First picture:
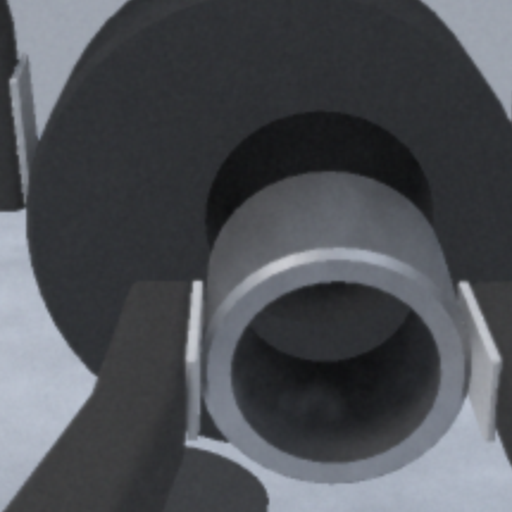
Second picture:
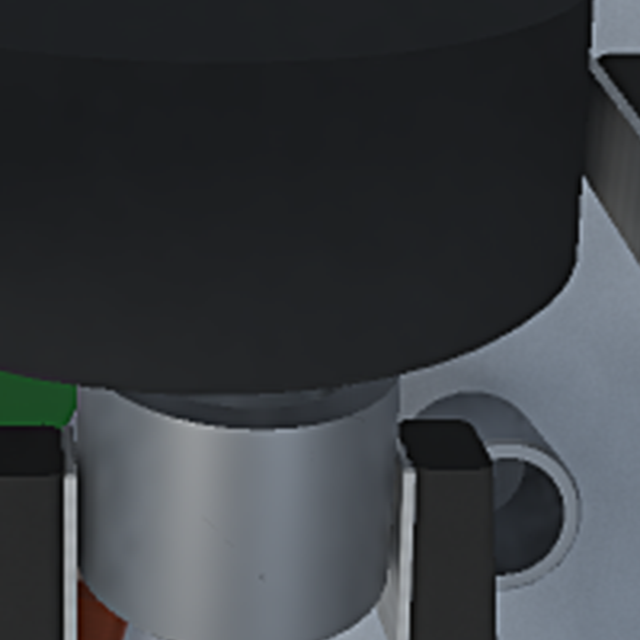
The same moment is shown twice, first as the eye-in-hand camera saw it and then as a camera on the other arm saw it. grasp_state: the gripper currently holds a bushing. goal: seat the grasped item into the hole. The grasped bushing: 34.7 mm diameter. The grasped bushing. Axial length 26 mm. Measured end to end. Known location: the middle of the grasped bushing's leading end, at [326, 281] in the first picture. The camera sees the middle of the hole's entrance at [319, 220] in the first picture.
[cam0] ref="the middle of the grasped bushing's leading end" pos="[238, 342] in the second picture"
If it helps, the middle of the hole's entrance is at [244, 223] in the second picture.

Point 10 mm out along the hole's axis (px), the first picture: [323, 245]
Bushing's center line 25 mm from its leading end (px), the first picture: [335, 370]
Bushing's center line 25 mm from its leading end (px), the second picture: [229, 547]
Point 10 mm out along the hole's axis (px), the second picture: [242, 313]
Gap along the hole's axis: 15.1 mm
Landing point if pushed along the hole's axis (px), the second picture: [241, 210]
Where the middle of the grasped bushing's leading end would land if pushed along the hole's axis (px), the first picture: [319, 241]
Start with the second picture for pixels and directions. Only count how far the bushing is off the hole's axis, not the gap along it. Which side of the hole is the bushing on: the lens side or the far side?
the far side
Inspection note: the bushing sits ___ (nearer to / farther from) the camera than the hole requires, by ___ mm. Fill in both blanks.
Farther from, 3.6 mm
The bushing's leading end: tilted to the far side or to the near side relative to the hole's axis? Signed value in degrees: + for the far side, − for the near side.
-2
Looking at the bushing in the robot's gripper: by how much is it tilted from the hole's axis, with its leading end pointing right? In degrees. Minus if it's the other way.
+1
